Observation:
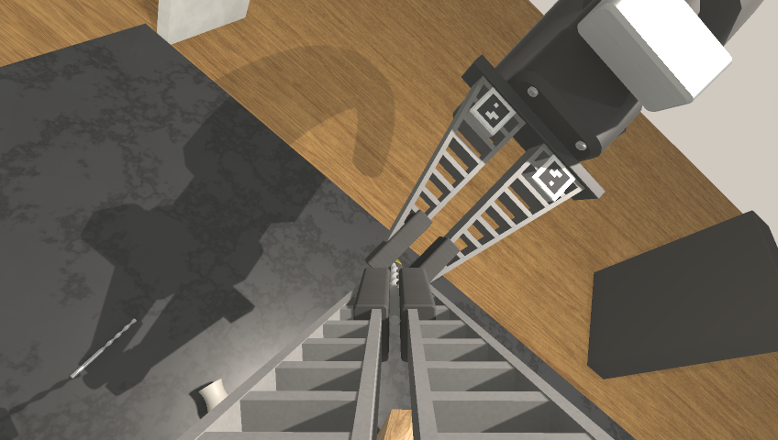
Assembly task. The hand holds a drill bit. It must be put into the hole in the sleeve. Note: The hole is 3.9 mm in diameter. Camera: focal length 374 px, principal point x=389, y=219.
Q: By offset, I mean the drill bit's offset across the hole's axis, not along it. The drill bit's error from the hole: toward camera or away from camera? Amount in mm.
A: Toward camera, 8 mm.
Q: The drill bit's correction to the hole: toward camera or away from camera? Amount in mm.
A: Away from camera, 8 mm.
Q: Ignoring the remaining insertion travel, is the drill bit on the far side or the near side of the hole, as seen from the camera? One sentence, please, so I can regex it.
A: It is on the near side.
